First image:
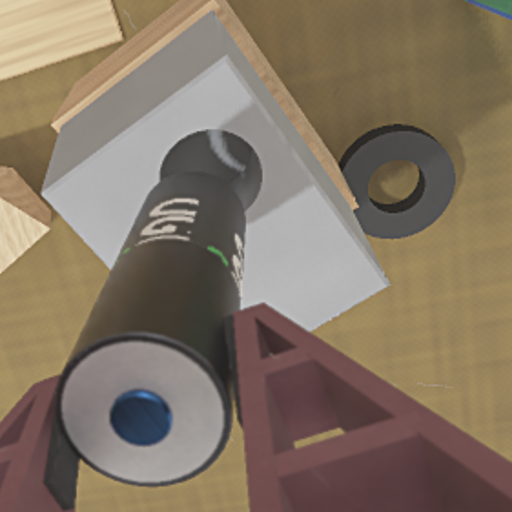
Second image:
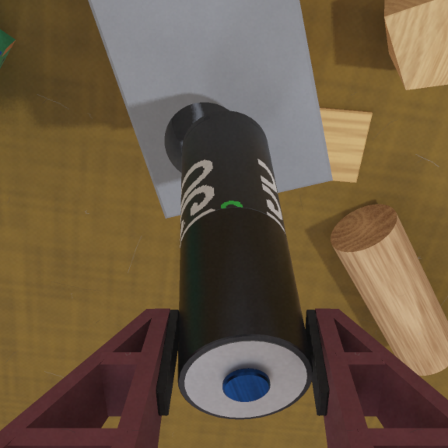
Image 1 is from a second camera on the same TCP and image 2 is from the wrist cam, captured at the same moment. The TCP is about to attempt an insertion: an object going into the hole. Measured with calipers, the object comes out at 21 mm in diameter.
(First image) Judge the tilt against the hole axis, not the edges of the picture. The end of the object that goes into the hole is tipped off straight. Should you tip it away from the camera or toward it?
toward
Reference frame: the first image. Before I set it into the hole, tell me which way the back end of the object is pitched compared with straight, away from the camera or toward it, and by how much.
Toward the camera by 9°
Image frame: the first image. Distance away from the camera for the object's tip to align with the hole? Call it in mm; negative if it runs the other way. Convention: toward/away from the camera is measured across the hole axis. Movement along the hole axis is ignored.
-3.7
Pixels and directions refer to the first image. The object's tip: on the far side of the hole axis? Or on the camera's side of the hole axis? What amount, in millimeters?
far side, 3.7 mm
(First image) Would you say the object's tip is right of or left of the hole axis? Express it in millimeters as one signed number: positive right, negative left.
-4.7
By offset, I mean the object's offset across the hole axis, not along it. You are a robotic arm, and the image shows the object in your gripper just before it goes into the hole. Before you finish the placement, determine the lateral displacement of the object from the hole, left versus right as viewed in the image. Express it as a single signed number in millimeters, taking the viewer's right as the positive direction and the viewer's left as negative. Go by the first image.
-4.7 mm
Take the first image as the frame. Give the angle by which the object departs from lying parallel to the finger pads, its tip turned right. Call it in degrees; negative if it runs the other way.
4
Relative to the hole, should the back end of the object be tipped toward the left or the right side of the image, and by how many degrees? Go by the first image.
Toward the right side, 6 degrees
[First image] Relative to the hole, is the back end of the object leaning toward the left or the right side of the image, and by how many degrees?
Toward the left side, 6 degrees
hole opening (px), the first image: (210, 178)
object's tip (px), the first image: (193, 221)
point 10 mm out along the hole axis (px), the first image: (213, 199)
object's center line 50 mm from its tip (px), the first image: (162, 336)
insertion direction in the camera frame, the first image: [0.00, -0.51, 0.86]
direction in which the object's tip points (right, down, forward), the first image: [0.13, -0.39, 0.91]
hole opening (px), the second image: (205, 143)
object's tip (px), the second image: (225, 149)
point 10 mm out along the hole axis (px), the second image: (203, 156)
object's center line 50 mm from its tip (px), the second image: (237, 291)
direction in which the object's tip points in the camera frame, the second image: [-0.07, -0.65, 0.76]
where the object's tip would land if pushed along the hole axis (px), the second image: (226, 134)
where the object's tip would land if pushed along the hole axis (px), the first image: (190, 198)
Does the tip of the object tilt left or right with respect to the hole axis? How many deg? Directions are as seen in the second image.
left, 5°
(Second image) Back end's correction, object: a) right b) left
b
